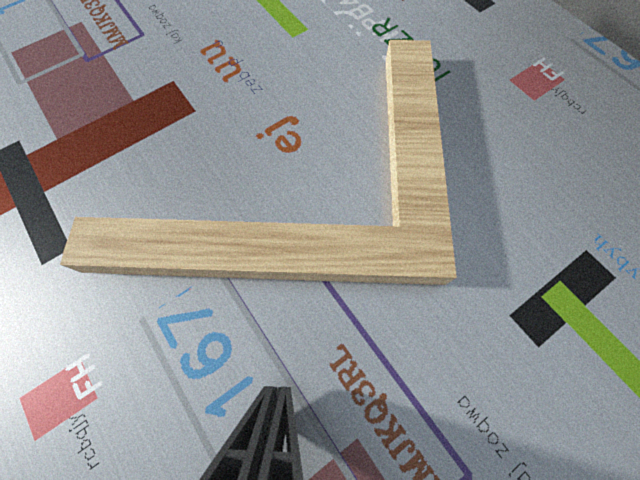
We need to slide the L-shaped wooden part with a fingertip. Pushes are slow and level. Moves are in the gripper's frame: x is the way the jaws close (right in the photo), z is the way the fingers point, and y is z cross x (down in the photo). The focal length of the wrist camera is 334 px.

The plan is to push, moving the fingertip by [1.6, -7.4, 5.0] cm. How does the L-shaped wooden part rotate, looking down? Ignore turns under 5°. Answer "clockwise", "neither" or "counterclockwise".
neither
